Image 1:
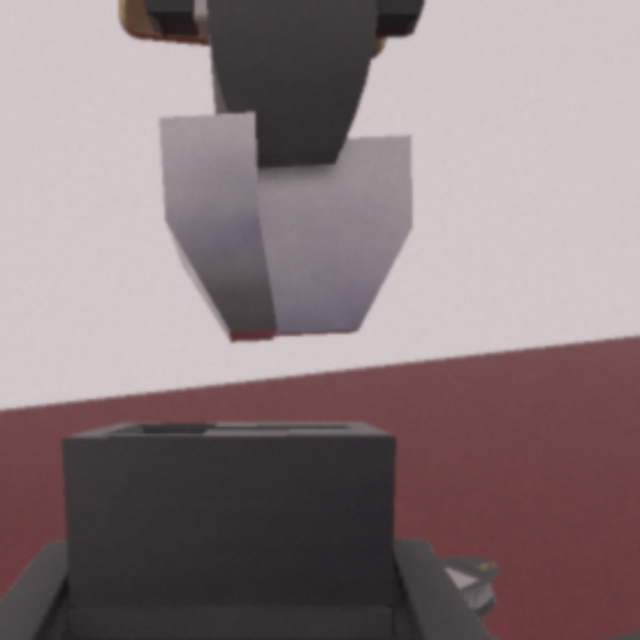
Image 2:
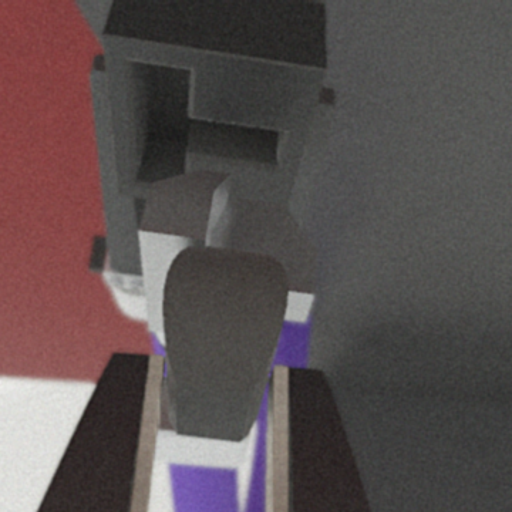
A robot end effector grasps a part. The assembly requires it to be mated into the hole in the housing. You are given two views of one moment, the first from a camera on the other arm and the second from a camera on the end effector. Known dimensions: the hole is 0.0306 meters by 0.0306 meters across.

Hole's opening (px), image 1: (235, 428)
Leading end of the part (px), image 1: (293, 334)
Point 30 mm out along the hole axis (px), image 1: (232, 203)
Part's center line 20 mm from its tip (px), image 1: (287, 175)
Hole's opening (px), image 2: (207, 141)
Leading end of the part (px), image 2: (240, 207)
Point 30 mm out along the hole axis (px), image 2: (191, 256)
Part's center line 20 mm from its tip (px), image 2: (229, 285)
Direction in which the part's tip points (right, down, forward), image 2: [0.10, -0.84, 0.53]
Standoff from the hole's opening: 12.5 mm
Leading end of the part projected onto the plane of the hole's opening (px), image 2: (243, 163)
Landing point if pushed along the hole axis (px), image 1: (293, 429)
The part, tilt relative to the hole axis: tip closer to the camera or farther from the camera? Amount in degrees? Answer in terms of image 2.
1.8° farther
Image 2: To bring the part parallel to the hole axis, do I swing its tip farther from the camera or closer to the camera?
Closer
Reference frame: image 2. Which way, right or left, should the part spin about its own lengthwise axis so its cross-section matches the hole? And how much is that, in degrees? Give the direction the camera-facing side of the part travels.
2.4° right
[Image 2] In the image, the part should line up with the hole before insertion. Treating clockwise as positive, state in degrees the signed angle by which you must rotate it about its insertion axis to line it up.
+2.4°
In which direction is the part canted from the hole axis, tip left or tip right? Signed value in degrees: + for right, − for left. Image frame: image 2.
2.3
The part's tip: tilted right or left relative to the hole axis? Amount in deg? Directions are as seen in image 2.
2.3° right
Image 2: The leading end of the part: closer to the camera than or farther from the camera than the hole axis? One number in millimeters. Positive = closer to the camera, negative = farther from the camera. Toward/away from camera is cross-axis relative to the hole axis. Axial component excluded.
-4.7
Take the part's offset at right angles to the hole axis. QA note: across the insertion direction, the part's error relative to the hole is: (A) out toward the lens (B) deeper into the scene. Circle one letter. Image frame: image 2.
B
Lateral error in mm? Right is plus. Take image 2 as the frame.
8.1 mm
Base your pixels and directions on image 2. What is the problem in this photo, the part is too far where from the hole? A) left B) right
B
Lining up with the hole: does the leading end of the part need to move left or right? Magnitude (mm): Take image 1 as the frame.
8.1 mm left
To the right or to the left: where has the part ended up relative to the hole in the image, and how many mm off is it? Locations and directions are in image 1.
To the right, 8.1 mm
